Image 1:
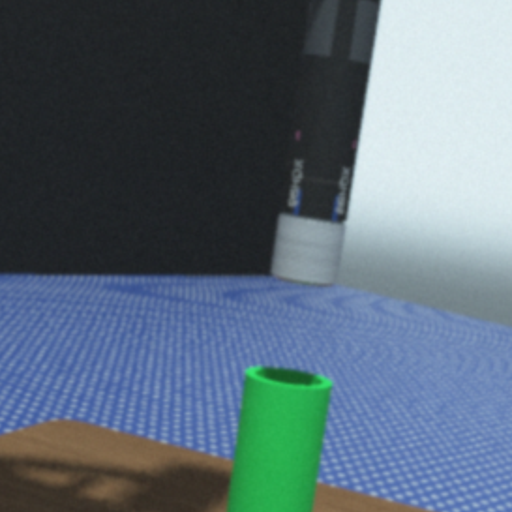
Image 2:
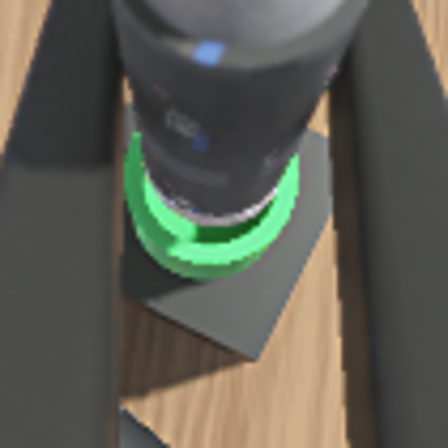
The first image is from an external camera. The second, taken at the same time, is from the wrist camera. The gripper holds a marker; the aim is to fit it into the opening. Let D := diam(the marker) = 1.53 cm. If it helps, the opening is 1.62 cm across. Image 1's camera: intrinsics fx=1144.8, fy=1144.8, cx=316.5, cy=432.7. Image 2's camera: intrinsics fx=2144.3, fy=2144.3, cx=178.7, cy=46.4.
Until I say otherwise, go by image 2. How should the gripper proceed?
It's lined up and straight, so slide it straight in.
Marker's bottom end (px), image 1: [303, 281]
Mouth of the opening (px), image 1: [289, 377]
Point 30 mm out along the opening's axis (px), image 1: [307, 249]
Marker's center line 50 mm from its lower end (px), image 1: [337, 54]
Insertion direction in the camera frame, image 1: [-0.15, 0.96, 0.24]
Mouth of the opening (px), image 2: [210, 176]
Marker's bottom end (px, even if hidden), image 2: [214, 156]
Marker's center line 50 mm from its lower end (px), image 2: [222, 94]
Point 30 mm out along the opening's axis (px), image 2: [214, 150]
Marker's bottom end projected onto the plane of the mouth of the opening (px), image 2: [211, 175]
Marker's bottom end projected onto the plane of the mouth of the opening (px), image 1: [289, 377]
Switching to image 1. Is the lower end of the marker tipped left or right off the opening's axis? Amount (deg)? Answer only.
Left, 0.3 degrees
